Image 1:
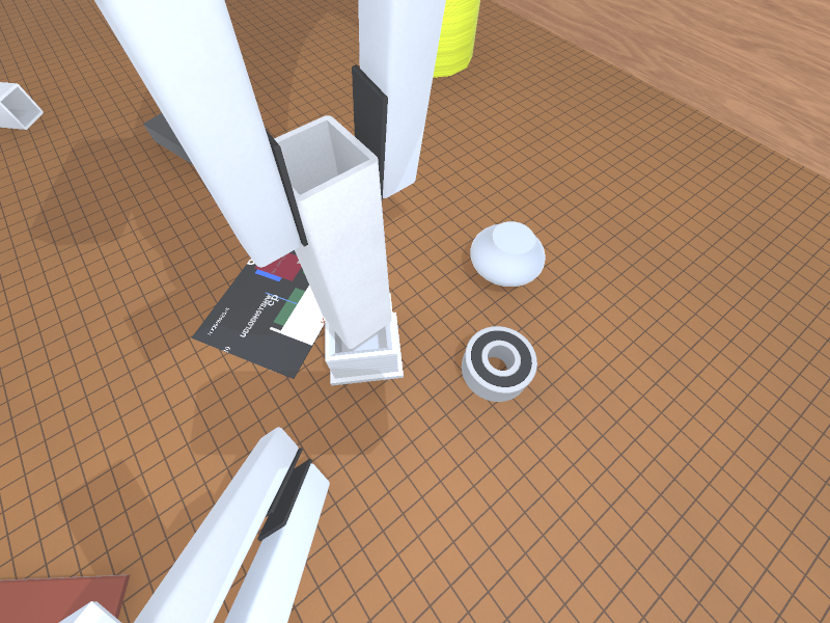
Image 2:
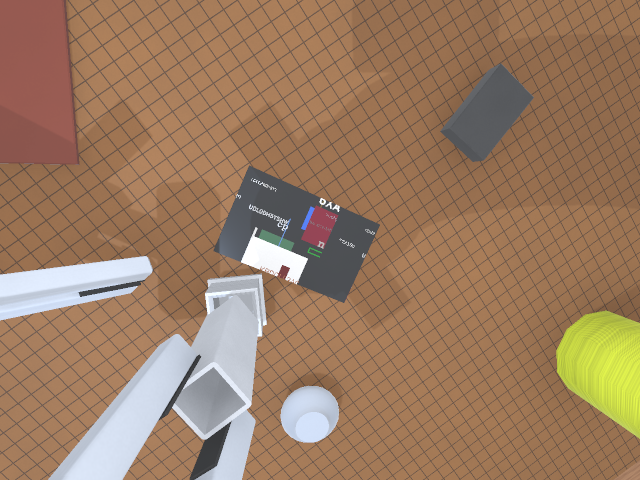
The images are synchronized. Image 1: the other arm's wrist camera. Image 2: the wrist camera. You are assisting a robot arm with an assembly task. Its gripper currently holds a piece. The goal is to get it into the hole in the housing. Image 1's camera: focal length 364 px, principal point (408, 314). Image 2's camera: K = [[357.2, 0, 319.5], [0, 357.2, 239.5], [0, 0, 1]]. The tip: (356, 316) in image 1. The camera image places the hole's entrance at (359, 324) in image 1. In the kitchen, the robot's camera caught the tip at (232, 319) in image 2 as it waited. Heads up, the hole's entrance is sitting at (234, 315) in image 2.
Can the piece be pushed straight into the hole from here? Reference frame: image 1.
No. Turn the piece 32° clockwise, as seen from its back end. Then push it straight in.
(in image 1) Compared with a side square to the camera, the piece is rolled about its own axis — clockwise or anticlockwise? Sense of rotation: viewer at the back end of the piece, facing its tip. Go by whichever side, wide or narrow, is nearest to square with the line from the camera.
anticlockwise
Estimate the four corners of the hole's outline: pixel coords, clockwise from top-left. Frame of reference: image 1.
(333, 305), (382, 300), (387, 345), (334, 351)
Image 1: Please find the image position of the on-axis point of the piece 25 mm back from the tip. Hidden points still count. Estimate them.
(347, 280)
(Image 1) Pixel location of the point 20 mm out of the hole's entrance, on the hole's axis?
(352, 299)
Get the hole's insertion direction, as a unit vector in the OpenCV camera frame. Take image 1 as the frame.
[0.00, 0.48, 0.88]
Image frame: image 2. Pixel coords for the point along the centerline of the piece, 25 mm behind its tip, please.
(226, 340)
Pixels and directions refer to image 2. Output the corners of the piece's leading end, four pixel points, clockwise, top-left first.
(204, 317), (236, 293), (260, 322), (229, 345)
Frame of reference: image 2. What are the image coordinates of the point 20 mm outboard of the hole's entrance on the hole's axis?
(229, 330)
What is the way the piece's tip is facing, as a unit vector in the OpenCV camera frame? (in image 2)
[-0.13, -0.15, 0.98]
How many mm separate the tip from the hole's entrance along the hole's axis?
7.0 mm
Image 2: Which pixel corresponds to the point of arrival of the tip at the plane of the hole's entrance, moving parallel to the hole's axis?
(234, 315)
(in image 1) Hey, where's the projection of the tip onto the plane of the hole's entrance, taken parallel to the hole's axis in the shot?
(359, 324)
